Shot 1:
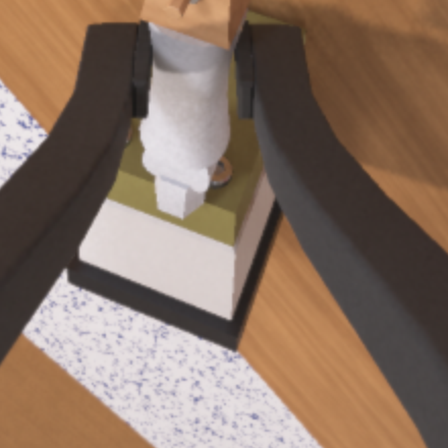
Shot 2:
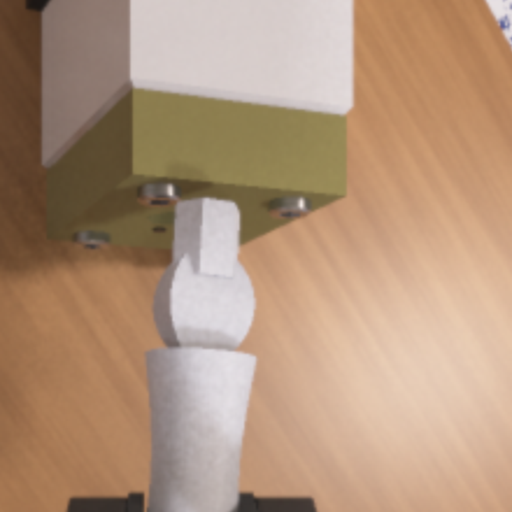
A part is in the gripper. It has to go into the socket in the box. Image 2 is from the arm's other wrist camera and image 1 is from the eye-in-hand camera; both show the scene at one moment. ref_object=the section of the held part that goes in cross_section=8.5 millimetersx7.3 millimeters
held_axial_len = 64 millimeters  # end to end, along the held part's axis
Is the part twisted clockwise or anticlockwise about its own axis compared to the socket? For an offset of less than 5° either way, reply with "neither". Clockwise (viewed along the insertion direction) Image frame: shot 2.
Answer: neither

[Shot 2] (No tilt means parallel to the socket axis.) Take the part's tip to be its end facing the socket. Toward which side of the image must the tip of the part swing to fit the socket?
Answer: Left

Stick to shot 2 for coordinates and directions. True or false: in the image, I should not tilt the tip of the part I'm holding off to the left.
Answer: False

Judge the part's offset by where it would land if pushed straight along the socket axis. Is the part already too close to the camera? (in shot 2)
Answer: Yes

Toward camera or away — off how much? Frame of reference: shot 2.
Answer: 23 mm toward the camera.
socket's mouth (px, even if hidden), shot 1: (203, 89)
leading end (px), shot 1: (179, 195)
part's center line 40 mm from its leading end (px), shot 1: (193, 40)
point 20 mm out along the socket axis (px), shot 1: (205, 16)
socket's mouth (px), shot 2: (175, 218)
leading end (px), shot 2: (208, 206)
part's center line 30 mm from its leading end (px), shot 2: (195, 451)
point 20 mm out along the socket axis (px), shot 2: (175, 361)
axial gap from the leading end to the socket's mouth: 4 mm
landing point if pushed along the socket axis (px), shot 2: (208, 176)
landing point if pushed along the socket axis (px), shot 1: (179, 207)
